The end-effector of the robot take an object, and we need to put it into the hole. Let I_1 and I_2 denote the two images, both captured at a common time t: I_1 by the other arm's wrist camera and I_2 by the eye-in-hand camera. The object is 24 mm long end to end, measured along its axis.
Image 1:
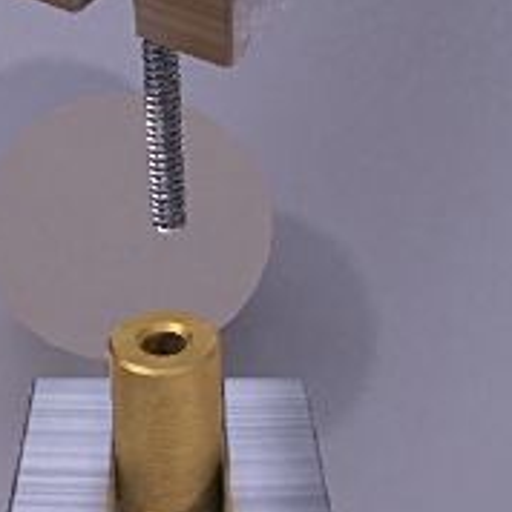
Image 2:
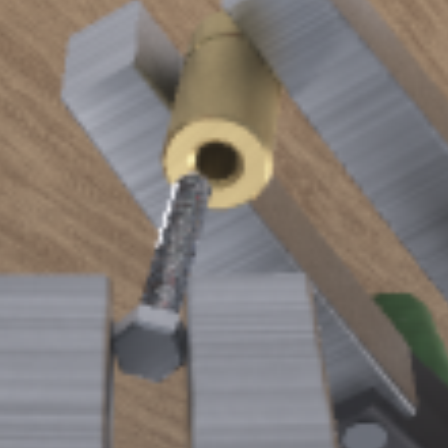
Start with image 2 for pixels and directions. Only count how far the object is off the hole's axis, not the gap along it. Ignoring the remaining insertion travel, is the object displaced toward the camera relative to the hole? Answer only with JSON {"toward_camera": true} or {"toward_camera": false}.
{"toward_camera": true}

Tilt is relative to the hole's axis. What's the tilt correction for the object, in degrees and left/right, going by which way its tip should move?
2° left

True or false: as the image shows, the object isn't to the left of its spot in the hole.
False

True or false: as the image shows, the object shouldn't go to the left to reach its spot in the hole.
True
